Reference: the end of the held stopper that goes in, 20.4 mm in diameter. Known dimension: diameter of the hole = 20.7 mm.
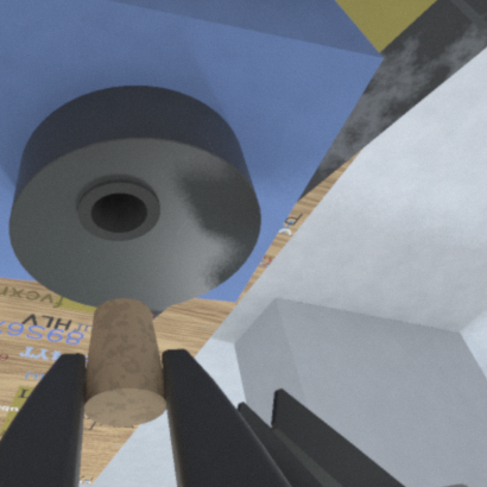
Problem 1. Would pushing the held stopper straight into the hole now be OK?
Yes. It's lined up and straight, so slide it straight in.
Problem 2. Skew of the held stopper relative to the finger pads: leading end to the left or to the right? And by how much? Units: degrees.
0°
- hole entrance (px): (119, 213)
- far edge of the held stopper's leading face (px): (122, 331)
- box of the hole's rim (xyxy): [90, 192, 147, 232]
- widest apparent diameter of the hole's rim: 56 px
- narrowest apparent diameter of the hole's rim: 40 px
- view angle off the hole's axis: 45°
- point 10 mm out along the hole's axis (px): (119, 234)
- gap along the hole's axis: 42.9 mm
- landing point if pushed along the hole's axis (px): (119, 213)
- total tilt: 0°
